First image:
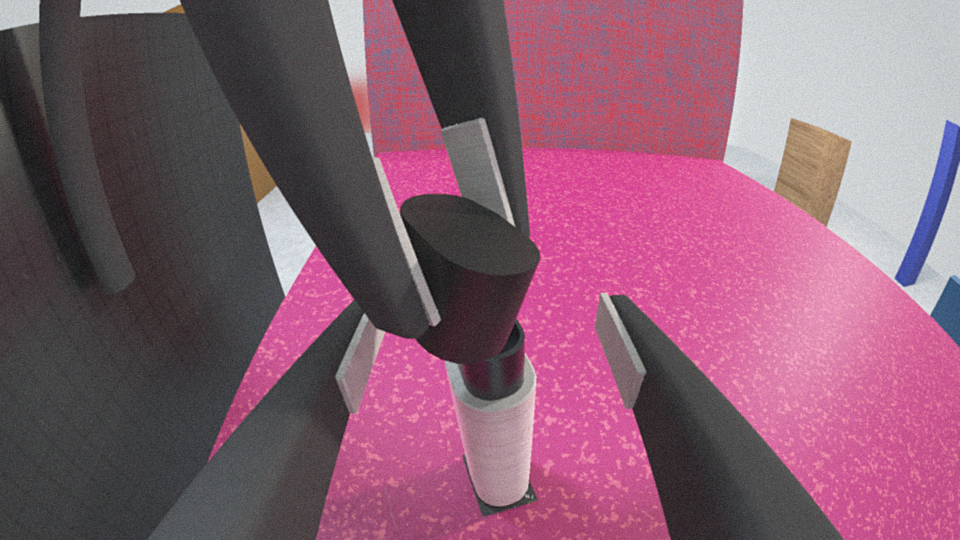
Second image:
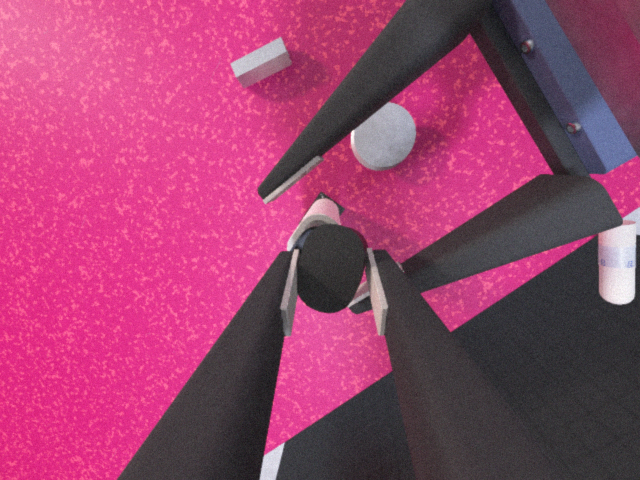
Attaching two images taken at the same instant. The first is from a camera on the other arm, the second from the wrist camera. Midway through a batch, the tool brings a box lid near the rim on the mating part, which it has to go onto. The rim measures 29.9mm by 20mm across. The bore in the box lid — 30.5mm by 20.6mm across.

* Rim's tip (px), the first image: (485, 324)
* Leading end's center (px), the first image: (446, 313)
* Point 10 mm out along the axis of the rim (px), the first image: (482, 298)
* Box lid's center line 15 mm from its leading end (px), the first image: (458, 265)
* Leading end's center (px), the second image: (339, 261)
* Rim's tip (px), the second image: (311, 252)
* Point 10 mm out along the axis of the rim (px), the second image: (309, 258)
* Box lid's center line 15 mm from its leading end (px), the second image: (333, 265)
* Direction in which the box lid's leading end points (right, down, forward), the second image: [0.23, 0.02, 0.97]
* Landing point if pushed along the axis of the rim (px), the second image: (339, 251)
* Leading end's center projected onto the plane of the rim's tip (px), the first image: (453, 355)

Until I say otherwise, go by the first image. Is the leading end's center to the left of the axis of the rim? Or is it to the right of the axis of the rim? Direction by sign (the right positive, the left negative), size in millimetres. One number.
-10.3

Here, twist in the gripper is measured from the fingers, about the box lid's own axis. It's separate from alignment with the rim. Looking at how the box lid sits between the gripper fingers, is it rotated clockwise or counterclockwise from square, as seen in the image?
Clockwise

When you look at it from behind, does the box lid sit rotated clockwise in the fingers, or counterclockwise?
clockwise

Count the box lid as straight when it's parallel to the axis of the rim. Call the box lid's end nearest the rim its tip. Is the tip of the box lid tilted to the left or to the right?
The tip is tilted to the left.

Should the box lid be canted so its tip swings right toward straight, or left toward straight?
Right

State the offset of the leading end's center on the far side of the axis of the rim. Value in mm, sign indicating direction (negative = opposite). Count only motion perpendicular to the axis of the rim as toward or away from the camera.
-11.4

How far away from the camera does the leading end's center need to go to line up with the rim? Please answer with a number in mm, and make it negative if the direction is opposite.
11.4

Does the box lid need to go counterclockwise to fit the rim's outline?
No

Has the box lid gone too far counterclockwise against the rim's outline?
Yes
